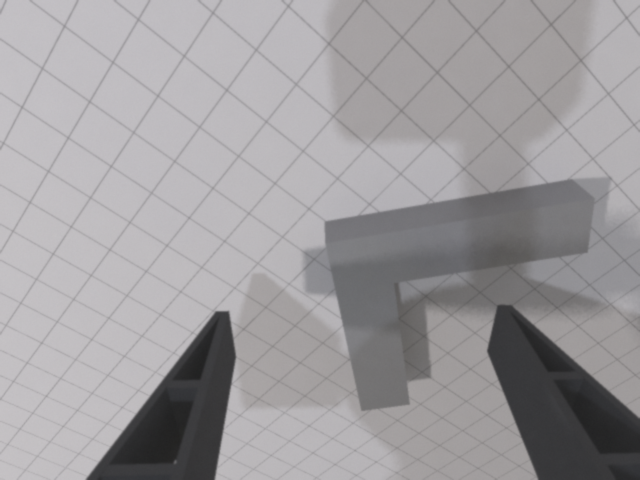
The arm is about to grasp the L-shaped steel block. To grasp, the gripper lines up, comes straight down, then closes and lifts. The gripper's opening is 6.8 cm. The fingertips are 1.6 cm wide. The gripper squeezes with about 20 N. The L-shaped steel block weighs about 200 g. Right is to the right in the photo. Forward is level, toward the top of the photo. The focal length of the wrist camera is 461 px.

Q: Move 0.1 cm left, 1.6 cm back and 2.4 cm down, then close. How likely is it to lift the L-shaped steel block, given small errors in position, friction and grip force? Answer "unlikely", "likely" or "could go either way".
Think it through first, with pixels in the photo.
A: Open fingertips: [246, 320] and [456, 315]
Their height above the table: 0.4 cm
Way in: clear.
The fingers overlap it by 0.9 cm from their tips.
Width at the pads: 1.8 cm
Once gripped, the pads press on it head-on.
Weight: about 200 g
Center of mass: [415, 284], 2.0 cm horizontally from the middle of where it's gripped
The pads can hold that.
Answer: likely

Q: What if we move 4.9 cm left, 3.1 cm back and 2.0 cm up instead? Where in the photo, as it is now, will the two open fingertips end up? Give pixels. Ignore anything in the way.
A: [46, 479] and [307, 473]
